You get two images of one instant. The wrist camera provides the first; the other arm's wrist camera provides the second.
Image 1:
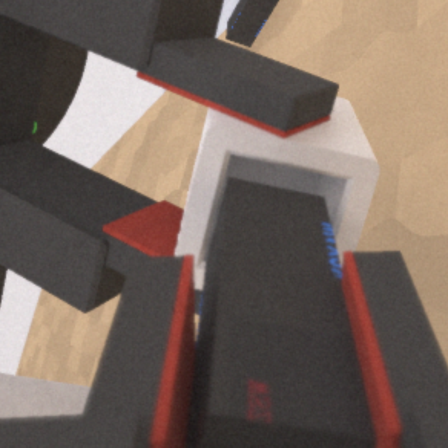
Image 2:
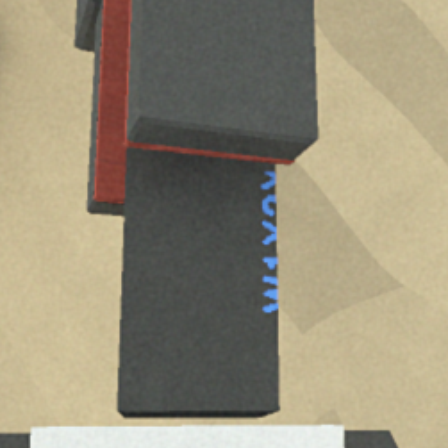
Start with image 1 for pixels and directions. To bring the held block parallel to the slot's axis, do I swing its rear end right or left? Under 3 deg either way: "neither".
neither
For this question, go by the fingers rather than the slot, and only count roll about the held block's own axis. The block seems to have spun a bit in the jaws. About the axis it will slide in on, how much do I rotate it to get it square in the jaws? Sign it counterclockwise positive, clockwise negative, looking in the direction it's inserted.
14°
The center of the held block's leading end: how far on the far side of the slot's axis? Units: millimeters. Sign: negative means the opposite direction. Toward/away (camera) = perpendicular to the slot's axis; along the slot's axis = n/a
1
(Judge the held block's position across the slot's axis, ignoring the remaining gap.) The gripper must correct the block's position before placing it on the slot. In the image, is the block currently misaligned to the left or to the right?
To the left
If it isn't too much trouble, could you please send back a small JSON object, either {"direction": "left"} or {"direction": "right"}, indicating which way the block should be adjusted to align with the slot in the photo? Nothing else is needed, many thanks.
{"direction": "right"}
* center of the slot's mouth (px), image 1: [274, 223]
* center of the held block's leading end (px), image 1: [264, 230]
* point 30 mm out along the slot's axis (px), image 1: [281, 321]
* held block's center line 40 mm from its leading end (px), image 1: [270, 383]
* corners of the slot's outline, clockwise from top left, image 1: [230, 155], [348, 181], [316, 285], [202, 264]
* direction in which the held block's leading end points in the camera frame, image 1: [-0.10, -0.26, 0.96]
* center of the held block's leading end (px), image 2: [196, 415]
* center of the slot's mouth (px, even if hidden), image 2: [186, 430]
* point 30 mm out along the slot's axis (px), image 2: [189, 186]
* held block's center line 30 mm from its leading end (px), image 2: [198, 170]
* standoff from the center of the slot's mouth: 2 mm
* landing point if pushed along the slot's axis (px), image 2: [195, 430]
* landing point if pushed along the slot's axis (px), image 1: [264, 226]
